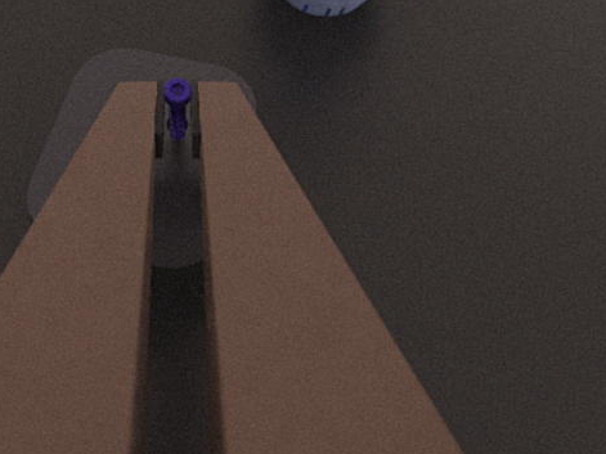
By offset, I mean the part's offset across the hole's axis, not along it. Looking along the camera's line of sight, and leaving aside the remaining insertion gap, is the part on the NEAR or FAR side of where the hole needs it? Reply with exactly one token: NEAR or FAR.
NEAR
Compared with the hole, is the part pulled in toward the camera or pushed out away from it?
Pulled in
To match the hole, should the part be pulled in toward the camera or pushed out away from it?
Pushed out
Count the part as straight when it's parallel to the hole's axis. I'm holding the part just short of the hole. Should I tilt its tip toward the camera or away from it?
Toward the camera.
